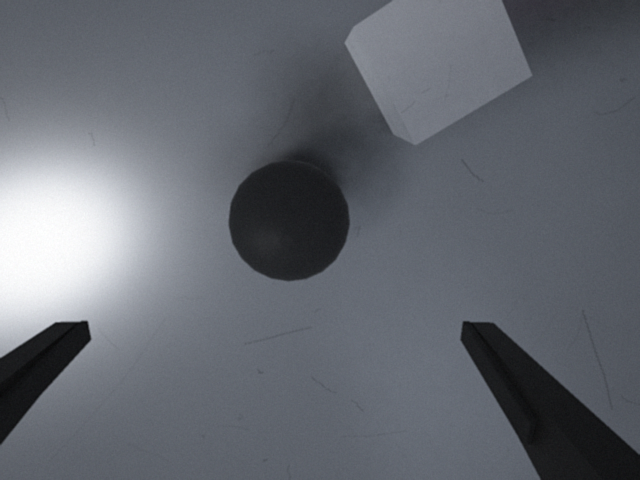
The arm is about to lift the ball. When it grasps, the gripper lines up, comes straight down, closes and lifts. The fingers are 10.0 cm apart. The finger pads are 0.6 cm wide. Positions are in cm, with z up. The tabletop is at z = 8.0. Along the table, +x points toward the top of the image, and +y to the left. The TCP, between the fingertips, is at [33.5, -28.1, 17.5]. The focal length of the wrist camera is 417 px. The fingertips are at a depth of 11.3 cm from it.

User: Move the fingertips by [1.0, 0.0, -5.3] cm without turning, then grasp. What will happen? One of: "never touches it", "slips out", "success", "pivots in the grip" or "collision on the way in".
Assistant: slips out

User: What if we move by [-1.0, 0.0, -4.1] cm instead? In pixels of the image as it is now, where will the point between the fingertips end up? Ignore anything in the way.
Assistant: [287, 293]

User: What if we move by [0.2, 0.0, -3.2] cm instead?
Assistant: [284, 274]
